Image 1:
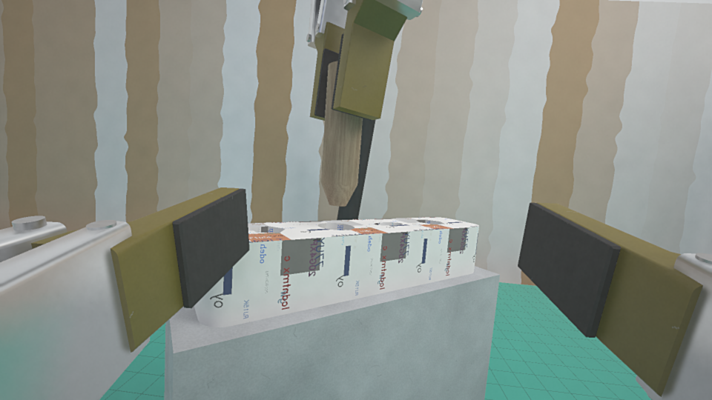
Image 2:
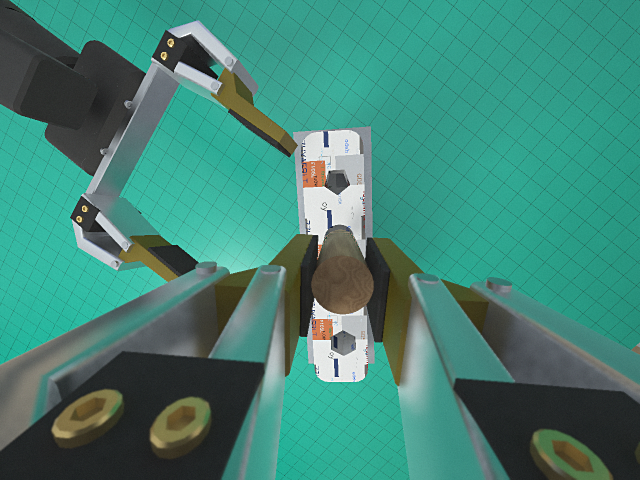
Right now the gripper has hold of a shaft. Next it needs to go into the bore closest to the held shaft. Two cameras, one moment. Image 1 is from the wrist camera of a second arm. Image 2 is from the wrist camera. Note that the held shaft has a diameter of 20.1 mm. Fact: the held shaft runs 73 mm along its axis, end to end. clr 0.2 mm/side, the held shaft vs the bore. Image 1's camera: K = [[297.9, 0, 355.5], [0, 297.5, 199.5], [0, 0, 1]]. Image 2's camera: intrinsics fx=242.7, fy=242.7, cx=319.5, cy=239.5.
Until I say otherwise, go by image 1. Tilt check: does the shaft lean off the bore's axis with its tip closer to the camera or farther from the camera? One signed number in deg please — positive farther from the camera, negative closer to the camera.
0
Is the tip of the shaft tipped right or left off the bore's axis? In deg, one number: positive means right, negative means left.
0
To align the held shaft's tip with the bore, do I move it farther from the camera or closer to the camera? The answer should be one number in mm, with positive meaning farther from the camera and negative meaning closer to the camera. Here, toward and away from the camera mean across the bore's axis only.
0
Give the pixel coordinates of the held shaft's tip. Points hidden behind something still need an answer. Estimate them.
(337, 205)
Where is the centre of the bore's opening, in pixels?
(336, 226)
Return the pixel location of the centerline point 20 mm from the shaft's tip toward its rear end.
(340, 168)
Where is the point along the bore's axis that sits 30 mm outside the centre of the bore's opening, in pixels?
(340, 172)
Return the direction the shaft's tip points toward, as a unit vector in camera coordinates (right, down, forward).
[-0.08, 0.99, 0.09]
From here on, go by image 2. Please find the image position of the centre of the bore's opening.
(339, 239)
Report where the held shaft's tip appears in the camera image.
(339, 243)
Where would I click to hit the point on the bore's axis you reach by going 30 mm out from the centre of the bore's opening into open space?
(339, 249)
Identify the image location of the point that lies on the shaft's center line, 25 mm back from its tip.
(340, 252)
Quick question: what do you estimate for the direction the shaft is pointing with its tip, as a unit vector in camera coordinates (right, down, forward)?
[0.07, -0.18, 0.98]
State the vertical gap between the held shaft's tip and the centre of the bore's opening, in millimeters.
12
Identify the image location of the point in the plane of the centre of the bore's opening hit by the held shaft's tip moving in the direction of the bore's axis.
(339, 239)
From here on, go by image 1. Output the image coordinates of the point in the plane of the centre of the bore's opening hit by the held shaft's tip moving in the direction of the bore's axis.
(336, 226)
